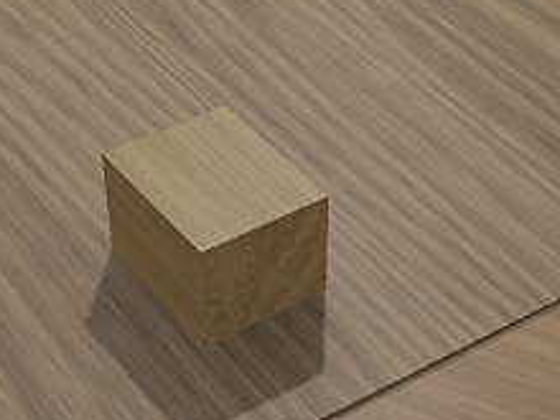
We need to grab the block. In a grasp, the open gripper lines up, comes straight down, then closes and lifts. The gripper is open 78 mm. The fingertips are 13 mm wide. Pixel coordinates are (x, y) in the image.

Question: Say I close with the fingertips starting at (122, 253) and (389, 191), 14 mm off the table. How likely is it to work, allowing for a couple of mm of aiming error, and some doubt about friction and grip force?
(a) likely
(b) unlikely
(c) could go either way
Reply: a
